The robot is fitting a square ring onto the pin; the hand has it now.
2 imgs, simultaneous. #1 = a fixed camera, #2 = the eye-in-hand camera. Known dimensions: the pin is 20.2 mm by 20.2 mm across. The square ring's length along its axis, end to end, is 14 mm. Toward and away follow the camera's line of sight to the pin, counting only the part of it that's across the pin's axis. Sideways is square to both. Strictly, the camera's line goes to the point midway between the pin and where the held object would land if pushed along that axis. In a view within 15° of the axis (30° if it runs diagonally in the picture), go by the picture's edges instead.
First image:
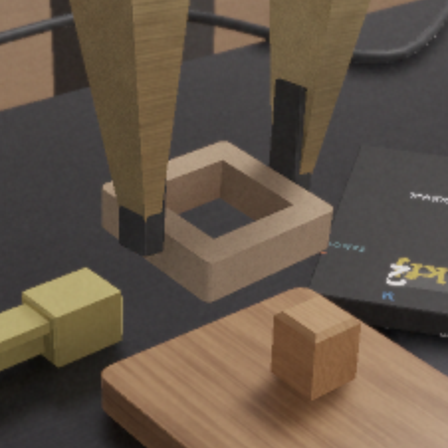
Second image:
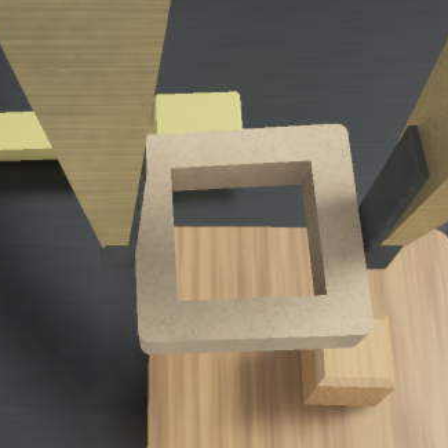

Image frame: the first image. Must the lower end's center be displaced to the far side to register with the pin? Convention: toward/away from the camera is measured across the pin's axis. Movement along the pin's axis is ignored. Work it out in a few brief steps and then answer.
The first image: lower end at [215, 236], pin at [317, 314]
The second image: lower end at [240, 248], pin at [354, 347]
Let g be the gap along the axis, d the offset away from the first image's camera, and s the offset to the right in the first image
s ≈ -33.5 mm
In the first image it looks 21.1 mm out along the axis: 0.84 g + 0.54 d + 0.03 s = 21.1
In the second image it looks 3.7 mm out along the axis: 0.35 g + 0.93 d - 0.07 s = 3.7
Solving: g = 33.5 mm, d = -11.1 mm
Answer: yes
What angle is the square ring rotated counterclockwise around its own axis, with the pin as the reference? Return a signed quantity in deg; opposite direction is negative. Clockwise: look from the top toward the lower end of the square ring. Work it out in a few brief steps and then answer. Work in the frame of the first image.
Across its lower end, its midline runs from [150, 263] to [274, 211]
Matched to the pin, that would run from [147, 261] to [277, 213]
So it's rolled about 3° counterclockwise
Answer: 3
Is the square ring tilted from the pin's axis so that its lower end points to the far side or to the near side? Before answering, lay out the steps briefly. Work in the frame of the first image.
Lower end at [215, 236]
10 mm back along its center line: [217, 208]
If it were straight, that would be at [215, 207]
The difference has a component of 0.9 px to the near side
At about 1.6 px/mm, that's 0.9 / 1.6 = 0.6 mm
Its top leans asin(0.6 / 10) = 3° that way, so its lower end points to the far side
Answer: far side
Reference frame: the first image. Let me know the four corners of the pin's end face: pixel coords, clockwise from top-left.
[282, 311], [319, 295], [353, 317], [316, 333]
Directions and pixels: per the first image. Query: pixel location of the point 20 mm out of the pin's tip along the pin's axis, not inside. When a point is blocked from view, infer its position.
[321, 261]
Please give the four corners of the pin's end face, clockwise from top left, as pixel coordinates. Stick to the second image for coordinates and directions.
[321, 318], [382, 319], [388, 378], [325, 376]
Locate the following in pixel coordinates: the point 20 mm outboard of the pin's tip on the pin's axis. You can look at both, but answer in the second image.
[371, 324]
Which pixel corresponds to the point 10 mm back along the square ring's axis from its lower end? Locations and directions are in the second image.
[244, 234]
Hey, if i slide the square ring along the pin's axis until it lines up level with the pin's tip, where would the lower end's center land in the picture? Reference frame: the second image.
[230, 296]
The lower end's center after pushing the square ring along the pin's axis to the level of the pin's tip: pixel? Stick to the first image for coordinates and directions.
[212, 327]
